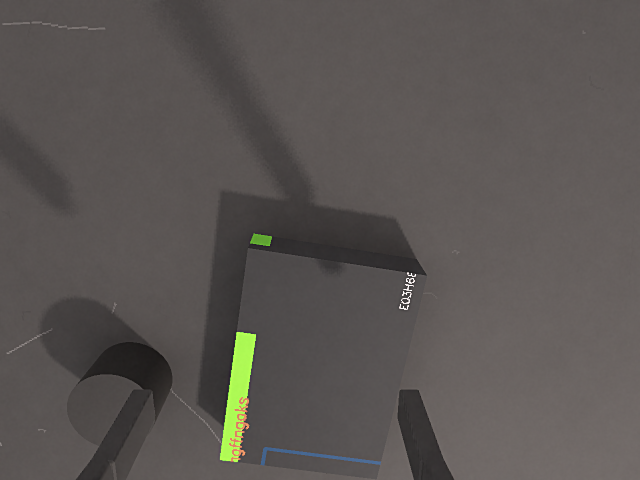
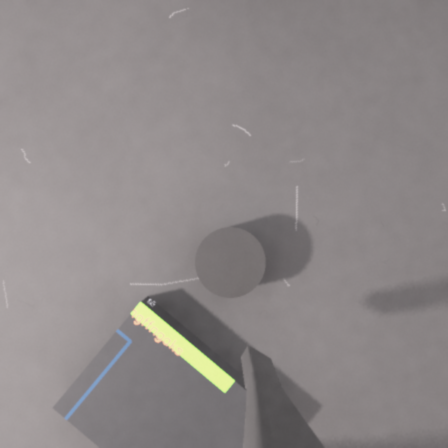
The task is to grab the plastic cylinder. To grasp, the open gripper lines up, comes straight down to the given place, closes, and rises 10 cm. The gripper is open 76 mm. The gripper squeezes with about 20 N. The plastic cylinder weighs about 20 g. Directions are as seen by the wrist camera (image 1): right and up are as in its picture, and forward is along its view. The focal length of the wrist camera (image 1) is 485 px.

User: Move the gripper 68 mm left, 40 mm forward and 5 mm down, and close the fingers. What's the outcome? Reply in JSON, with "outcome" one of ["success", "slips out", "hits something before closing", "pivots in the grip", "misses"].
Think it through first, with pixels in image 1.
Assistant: Open fingertips: (15, 383) and (209, 383)
Their height above the table: 19 mm
Way in: clear.
The fingers overlap it by 6 mm from their tips.
Width at the pads: 32 mm
Once gripped, the pads press on it about 15° from head-on.
Weight: about 20 g
Center of mass: (123, 393), 9 mm horizontally from the middle of where it's gripped
The pads can hold that.
Answer: {"outcome": "success"}
